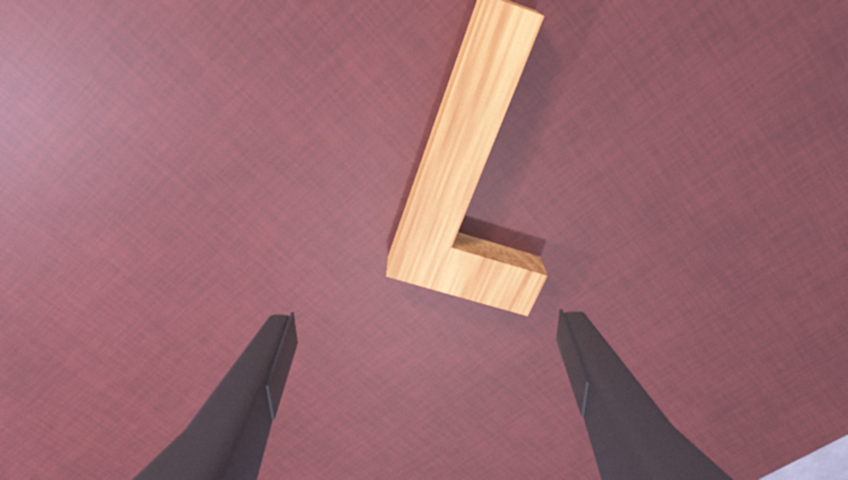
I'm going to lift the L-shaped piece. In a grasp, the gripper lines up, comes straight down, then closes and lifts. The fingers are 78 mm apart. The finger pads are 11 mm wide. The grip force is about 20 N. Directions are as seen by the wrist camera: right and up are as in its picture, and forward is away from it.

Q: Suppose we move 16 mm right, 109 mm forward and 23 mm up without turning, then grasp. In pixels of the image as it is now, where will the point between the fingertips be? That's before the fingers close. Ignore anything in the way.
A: [457, 244]

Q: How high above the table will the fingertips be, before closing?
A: 14 mm

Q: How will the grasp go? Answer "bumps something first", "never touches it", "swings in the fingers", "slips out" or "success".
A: success

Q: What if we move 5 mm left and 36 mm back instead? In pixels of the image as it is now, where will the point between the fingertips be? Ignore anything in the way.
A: [405, 348]

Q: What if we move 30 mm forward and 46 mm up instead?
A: [426, 182]

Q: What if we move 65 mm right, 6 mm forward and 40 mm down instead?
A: [636, 452]

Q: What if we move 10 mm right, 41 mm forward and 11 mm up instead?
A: [452, 280]
